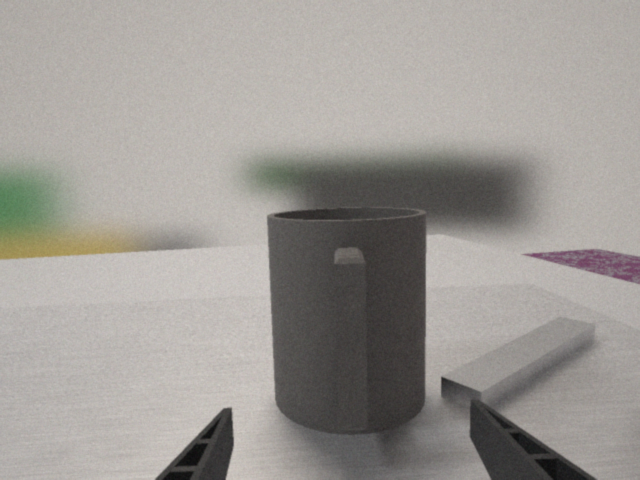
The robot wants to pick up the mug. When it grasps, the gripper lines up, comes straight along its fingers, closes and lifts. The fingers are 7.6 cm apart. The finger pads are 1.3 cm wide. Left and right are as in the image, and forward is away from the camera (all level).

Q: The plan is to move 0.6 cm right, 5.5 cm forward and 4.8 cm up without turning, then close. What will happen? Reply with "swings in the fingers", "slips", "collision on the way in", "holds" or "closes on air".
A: holds

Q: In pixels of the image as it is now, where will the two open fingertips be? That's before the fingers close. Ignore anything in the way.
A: [266, 250] and [443, 245]

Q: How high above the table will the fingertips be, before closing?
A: 9.2 cm

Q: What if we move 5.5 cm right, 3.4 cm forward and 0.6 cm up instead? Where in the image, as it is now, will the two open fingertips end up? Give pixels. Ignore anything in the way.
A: [389, 359] and [581, 353]

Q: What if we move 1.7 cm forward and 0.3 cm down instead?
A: [242, 406] and [454, 399]

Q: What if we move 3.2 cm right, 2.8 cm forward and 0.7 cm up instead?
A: [331, 367] and [531, 360]

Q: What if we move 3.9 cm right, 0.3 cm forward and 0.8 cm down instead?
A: [354, 441] and [584, 433]

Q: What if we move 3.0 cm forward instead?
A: [248, 383] and [444, 377]

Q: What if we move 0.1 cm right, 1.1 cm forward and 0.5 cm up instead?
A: [241, 392] and [462, 385]

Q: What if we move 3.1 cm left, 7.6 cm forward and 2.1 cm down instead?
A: [203, 381] and [356, 376]
